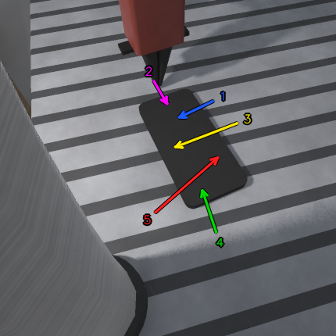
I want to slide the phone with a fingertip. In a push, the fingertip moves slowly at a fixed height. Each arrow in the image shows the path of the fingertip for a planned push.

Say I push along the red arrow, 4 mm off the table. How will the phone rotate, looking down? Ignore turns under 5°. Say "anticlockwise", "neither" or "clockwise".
anticlockwise
